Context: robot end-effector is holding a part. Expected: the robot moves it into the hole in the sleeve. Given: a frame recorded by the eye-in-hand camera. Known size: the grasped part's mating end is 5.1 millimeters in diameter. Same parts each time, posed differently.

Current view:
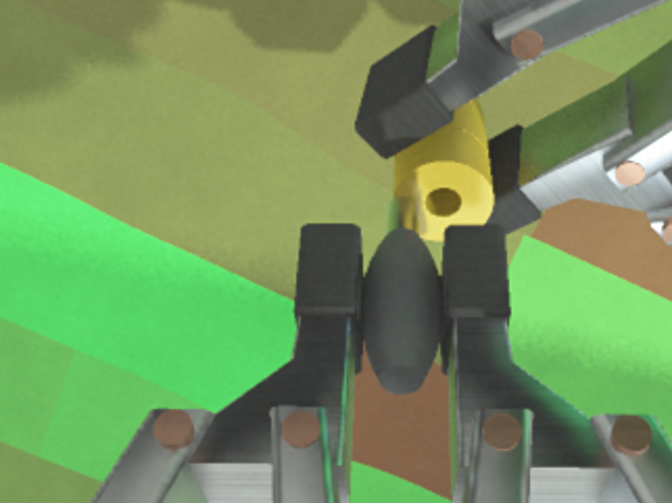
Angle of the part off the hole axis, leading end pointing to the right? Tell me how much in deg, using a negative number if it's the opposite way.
0
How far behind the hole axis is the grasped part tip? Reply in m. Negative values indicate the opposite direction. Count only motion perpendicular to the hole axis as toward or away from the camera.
+0.001
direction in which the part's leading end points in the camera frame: [0.03, -0.66, 0.75]

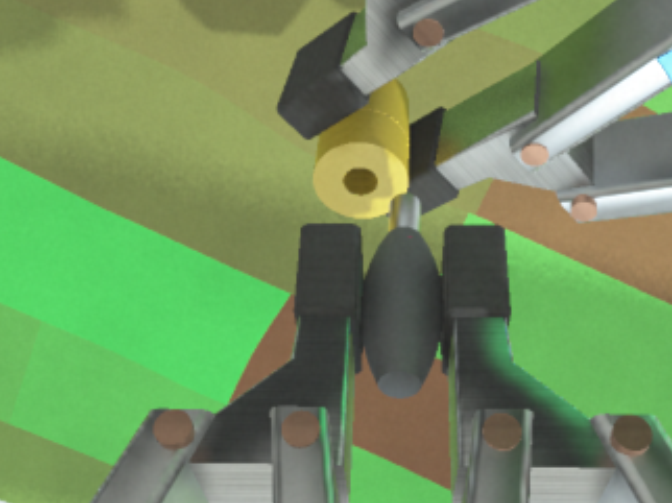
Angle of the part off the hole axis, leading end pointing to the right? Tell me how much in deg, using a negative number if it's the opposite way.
0
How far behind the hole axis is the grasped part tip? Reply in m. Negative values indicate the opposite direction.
-0.002
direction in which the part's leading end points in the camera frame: [0.04, -0.70, 0.72]

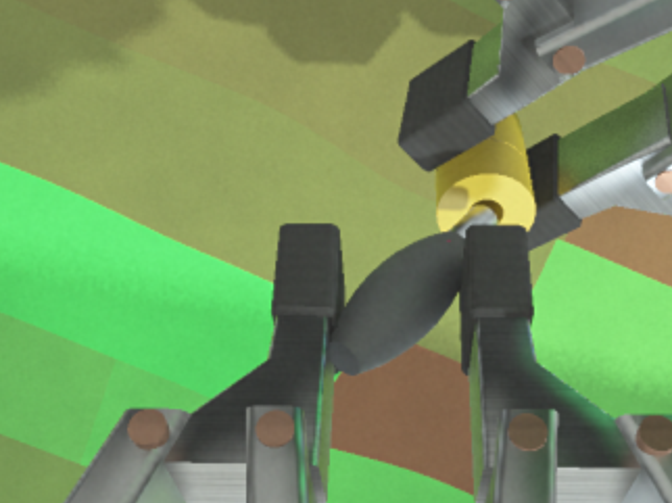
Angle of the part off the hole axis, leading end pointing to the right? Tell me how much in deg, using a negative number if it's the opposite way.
+35
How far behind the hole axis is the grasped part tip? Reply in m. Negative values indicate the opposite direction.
-0.003
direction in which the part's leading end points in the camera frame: [0.59, -0.55, 0.59]

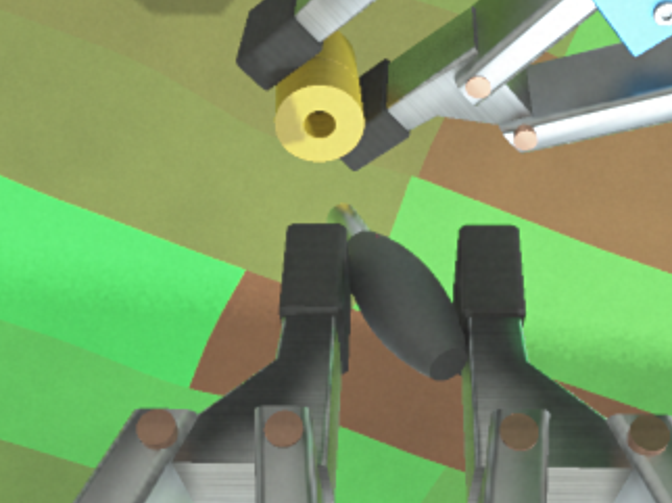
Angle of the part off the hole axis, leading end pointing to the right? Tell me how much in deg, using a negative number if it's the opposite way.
-20
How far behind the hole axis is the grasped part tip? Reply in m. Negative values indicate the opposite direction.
+0.001
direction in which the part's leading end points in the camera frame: [-0.42, -0.57, 0.70]

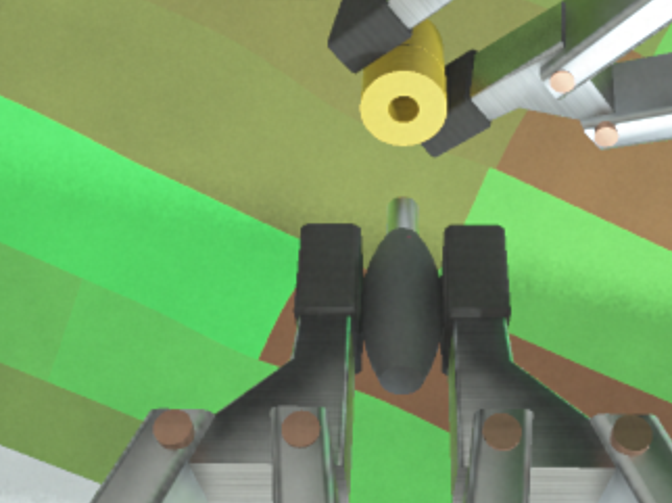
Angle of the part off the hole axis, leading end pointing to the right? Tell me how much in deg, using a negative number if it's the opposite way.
0
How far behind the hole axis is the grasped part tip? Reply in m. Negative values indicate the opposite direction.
0.000
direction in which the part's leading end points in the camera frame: [0.02, -0.66, 0.75]
